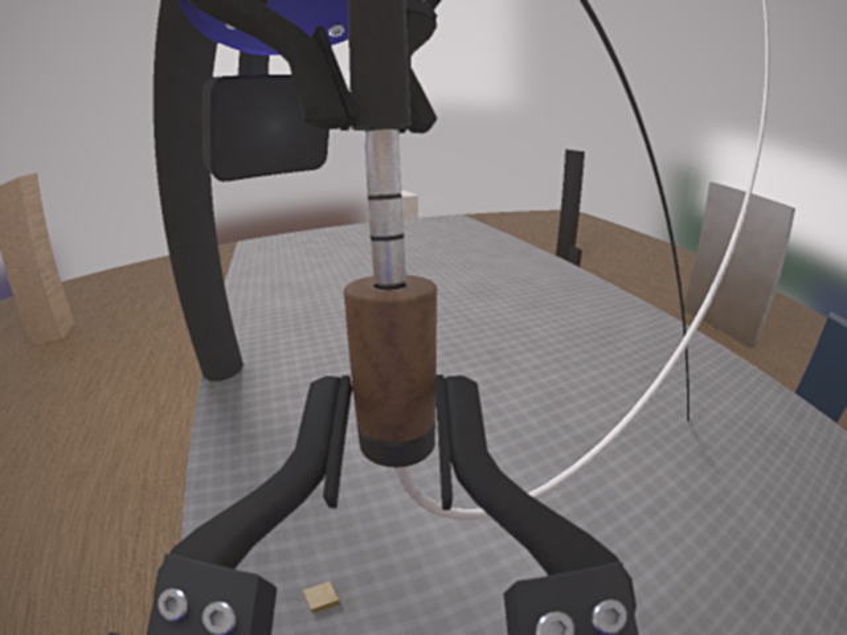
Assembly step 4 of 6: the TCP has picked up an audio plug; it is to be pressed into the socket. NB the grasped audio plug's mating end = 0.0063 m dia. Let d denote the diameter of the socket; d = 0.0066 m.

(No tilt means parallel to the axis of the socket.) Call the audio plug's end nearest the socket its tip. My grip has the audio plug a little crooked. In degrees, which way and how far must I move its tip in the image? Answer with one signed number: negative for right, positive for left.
2°

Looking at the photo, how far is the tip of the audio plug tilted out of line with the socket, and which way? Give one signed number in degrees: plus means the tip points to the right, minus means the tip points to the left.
2°
